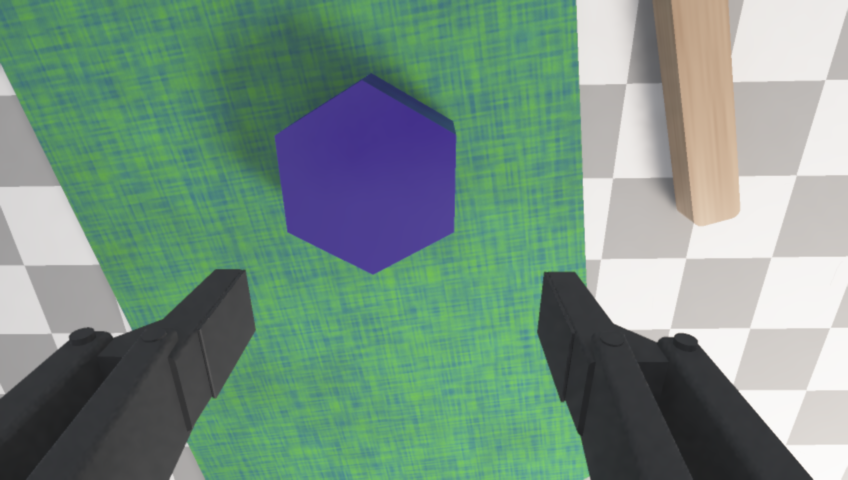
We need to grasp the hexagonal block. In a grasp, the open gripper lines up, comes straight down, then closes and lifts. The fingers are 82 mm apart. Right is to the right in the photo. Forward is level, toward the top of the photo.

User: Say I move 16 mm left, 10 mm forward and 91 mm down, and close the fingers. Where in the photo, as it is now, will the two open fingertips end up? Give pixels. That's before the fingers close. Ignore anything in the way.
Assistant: (282, 175) and (465, 176)

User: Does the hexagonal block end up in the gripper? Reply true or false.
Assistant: true
